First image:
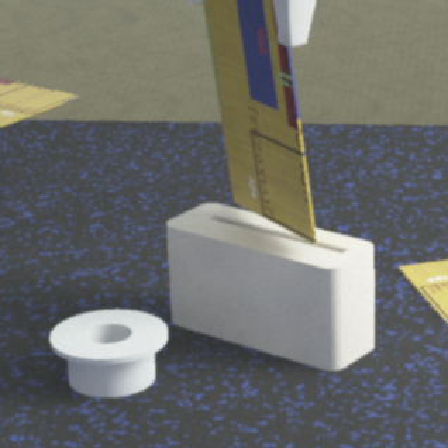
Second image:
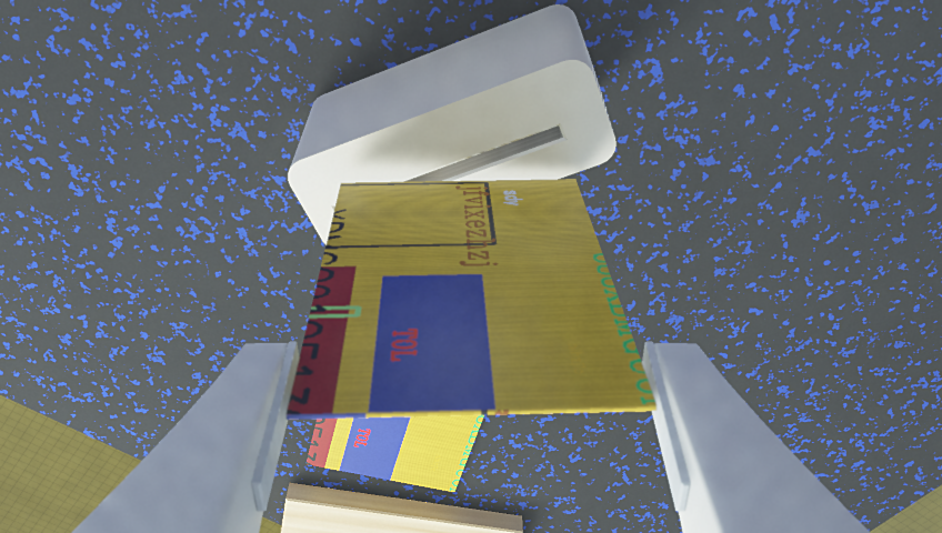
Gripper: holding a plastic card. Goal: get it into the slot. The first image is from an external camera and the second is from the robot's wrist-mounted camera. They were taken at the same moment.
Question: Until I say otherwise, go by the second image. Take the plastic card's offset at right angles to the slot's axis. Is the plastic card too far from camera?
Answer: Yes
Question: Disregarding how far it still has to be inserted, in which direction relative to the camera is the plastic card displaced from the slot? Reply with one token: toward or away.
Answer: away
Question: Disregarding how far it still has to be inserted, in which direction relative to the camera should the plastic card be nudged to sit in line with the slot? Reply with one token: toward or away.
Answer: toward
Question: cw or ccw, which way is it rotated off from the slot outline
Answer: cw
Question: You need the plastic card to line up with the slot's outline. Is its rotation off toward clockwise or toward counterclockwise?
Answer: It's off toward clockwise.
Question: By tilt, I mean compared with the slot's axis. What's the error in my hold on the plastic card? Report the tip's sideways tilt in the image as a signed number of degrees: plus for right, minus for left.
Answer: -1.8°
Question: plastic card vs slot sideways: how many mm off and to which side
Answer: 2.9 mm, right
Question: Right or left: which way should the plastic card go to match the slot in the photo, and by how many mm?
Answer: Left, 2.9 mm
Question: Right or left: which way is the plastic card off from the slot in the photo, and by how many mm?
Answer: Right, 2.9 mm
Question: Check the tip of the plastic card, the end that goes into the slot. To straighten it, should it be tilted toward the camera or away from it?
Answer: Toward the camera
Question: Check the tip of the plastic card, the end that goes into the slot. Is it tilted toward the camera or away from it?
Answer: Away from it
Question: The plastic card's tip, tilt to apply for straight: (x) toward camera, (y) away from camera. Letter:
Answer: x
